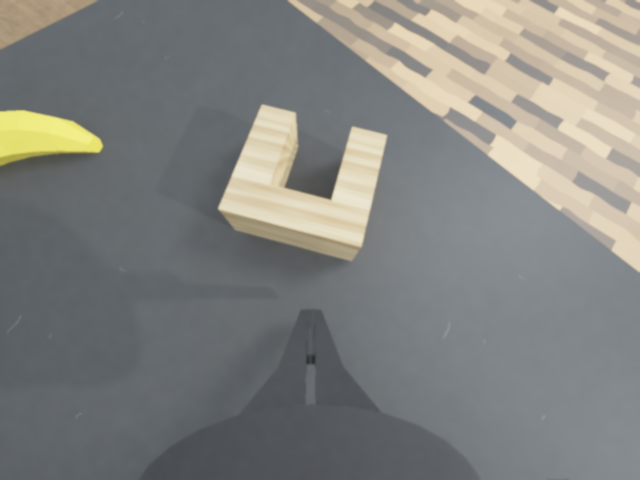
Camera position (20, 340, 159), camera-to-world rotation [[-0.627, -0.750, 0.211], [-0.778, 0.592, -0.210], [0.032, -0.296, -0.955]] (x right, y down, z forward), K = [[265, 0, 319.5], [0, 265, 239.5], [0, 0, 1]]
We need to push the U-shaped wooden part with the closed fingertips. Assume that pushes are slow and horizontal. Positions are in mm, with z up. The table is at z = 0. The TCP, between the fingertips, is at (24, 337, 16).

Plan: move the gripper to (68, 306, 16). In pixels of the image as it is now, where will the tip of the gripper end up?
(306, 215)

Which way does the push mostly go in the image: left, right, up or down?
up

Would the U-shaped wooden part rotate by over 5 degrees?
No.

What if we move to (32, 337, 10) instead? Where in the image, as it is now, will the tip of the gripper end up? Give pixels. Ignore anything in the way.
(301, 301)

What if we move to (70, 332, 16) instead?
(267, 239)

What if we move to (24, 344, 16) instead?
(300, 321)

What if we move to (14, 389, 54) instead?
(206, 431)

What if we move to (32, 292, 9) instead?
(363, 252)
